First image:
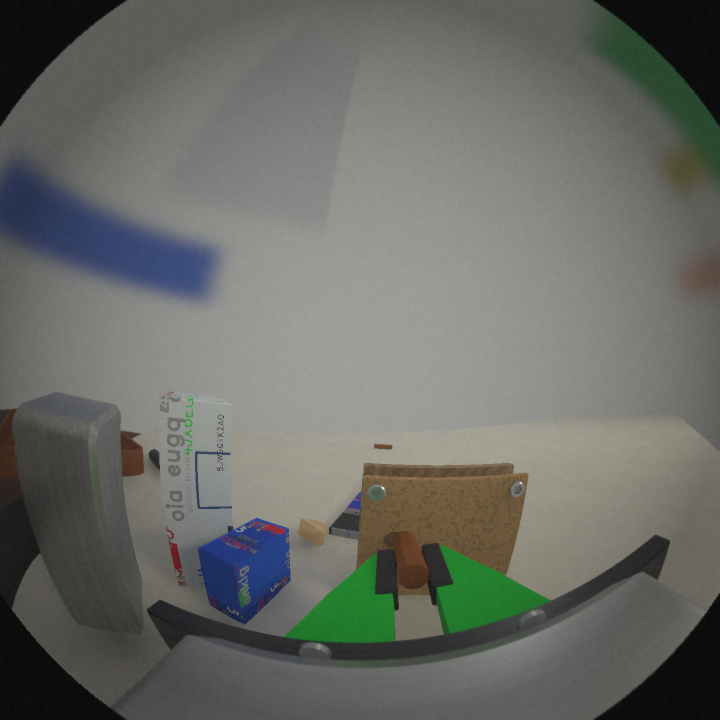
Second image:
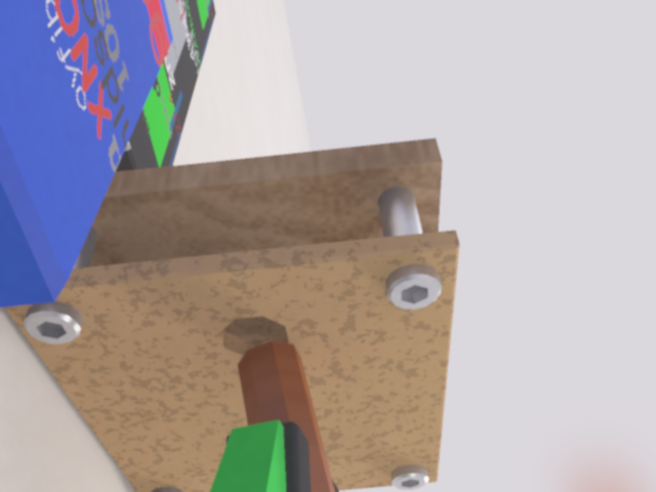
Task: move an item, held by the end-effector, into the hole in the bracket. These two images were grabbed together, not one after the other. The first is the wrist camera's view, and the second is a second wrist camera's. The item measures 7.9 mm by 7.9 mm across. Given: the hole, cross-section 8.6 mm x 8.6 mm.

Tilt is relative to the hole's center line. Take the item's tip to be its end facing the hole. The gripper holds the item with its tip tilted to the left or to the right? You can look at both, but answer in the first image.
The tip is tilted to the left.

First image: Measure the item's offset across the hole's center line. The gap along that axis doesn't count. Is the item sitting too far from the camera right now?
No

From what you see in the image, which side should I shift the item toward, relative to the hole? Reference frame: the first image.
The left

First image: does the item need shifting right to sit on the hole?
no

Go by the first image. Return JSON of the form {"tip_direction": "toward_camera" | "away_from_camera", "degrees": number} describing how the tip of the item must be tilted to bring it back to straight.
{"tip_direction": "toward_camera", "degrees": 10}

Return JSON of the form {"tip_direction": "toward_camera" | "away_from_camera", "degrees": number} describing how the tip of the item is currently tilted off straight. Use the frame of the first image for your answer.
{"tip_direction": "away_from_camera", "degrees": 10}
